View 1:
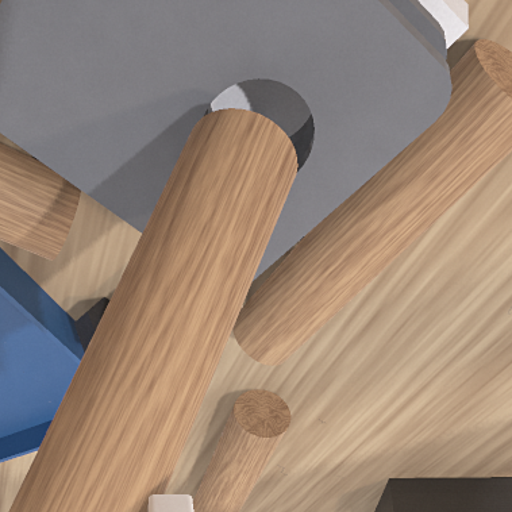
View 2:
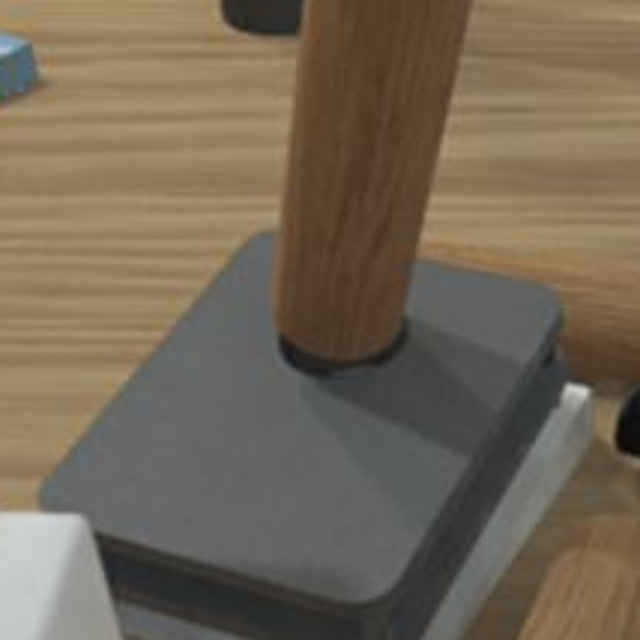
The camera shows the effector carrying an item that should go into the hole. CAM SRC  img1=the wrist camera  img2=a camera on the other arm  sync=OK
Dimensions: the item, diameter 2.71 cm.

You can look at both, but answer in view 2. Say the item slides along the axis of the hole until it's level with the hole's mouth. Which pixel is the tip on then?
x=344, y=342
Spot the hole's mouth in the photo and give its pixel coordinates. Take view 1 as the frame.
x=255, y=138
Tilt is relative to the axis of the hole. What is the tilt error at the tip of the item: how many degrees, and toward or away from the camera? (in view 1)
15° toward the camera
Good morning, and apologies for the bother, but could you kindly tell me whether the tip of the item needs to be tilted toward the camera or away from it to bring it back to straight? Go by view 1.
Away
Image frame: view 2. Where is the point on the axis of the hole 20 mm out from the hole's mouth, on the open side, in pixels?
x=327, y=259
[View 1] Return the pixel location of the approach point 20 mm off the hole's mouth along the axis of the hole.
x=247, y=186
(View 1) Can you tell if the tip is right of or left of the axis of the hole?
Left
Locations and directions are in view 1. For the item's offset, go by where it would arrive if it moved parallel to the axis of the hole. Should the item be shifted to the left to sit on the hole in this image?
No
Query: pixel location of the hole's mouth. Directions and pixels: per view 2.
x=343, y=334
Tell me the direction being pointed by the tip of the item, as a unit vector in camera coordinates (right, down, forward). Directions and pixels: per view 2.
[-0.23, 0.55, 0.80]
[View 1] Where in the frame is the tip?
x=241, y=158
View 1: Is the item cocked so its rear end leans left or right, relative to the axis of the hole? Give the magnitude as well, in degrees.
Left, 11 deg
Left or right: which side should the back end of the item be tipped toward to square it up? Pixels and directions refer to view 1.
Right
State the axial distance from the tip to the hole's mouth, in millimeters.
9.3 mm
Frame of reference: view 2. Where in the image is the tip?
x=336, y=307
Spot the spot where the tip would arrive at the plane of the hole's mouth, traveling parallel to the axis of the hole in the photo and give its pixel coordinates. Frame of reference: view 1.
x=245, y=137
